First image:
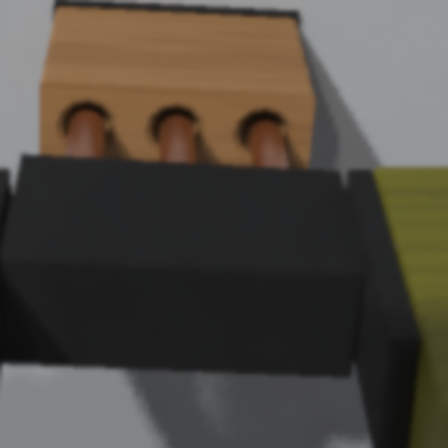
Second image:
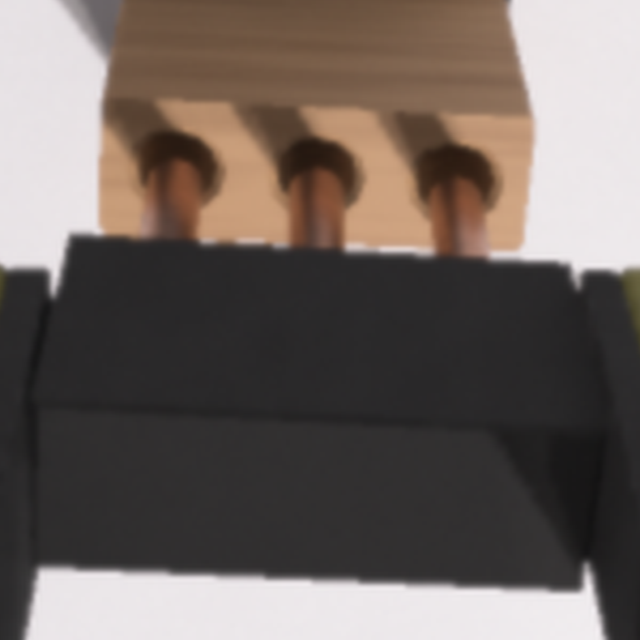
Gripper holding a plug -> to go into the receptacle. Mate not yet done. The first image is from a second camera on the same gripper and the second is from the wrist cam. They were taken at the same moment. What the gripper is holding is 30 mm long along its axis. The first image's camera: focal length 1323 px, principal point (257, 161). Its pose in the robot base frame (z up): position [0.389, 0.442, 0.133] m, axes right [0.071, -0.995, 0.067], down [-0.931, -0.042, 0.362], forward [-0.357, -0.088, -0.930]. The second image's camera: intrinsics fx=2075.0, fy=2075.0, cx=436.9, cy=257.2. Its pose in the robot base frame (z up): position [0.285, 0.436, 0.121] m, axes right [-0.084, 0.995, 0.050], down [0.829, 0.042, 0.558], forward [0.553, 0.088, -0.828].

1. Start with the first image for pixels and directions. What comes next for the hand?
It's lined up and straight, so guide it straight in.

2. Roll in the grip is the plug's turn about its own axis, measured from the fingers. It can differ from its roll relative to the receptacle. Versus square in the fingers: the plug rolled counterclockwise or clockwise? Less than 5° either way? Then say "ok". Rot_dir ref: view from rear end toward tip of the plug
ok
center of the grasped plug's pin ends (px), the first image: (176, 132)
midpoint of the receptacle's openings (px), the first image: (176, 131)
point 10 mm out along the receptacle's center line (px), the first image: (176, 183)
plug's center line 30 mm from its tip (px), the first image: (181, 317)
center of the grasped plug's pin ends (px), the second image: (316, 193)
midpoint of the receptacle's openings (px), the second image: (316, 177)
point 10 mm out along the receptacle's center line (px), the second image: (317, 260)
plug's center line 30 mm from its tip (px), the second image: (316, 497)
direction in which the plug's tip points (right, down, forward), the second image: [-0.05, -0.48, 0.88]
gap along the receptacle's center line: 1 mm
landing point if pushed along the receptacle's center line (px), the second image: (316, 185)
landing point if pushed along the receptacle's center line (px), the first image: (176, 126)
